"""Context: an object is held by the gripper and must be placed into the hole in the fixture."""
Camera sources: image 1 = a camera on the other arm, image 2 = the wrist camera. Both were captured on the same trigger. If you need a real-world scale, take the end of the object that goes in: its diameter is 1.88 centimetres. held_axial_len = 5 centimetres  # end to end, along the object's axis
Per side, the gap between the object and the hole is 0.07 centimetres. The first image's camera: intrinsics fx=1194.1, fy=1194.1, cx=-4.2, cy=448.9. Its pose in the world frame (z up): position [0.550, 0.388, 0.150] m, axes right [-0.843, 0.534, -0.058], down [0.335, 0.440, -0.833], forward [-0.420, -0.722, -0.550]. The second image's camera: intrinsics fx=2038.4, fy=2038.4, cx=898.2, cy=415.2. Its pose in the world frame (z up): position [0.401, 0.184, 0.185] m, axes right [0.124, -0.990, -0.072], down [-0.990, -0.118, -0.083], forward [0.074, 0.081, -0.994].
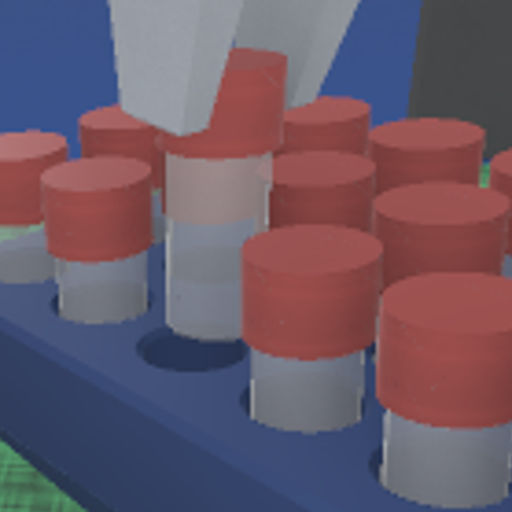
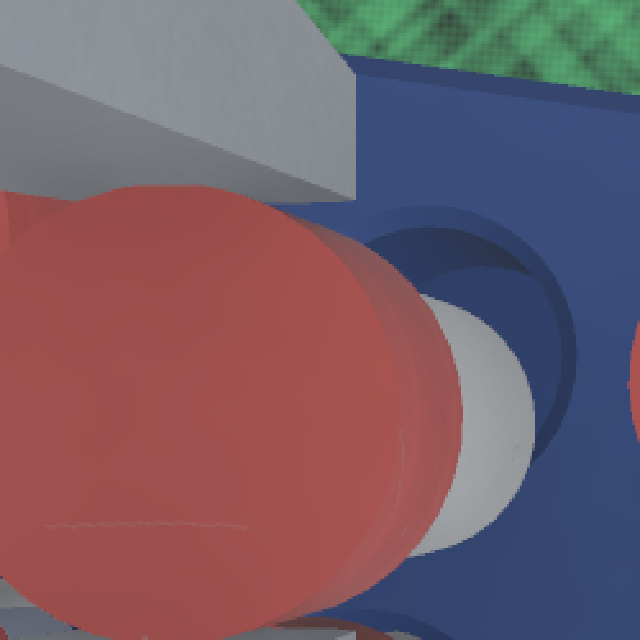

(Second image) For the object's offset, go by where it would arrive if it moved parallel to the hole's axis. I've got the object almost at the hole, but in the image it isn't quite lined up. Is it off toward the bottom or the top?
bottom

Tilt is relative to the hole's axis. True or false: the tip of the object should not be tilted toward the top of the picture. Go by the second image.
True
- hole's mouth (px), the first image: (194, 345)
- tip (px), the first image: (213, 324)
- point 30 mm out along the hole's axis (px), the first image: (191, 197)
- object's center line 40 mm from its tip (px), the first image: (220, 118)
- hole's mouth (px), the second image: (423, 357)
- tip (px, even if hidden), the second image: (409, 425)
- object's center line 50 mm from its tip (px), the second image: (169, 414)
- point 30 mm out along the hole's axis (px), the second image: (310, 306)
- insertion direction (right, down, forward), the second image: [0.00, 0.07, 1.00]
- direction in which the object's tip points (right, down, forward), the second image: [-0.01, 0.02, 1.00]
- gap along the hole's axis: 0.0027 m
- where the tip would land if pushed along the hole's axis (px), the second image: (418, 428)
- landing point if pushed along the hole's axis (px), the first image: (214, 337)
